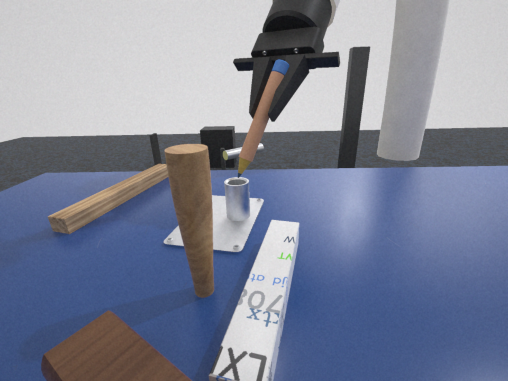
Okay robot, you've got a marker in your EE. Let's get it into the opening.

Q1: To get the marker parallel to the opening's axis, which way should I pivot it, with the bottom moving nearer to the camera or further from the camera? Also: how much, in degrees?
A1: Further, 15 degrees

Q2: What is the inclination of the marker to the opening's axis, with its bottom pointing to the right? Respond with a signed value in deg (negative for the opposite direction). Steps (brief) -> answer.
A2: Bottom at (238, 177)
50 mm back along its center line: (256, 130)
If it were straight, that would be at (235, 126)
The difference has a component of 21.7 px to the right
At about 1.06 px/mm, that's 21.7 / 1.06 = 20.5 mm
Its top leans asin(20.5 / 50) = 24° that way, so its bottom points to the left
=> -24
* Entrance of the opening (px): (236, 181)
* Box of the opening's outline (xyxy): [227, 178, 245, 184]
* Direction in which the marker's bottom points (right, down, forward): [-0.37, 0.92, 0.11]
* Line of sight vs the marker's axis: 85 degrees
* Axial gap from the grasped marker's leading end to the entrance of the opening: 4.2 mm
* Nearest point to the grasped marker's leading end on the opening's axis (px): (236, 177)
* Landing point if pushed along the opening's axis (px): (238, 181)
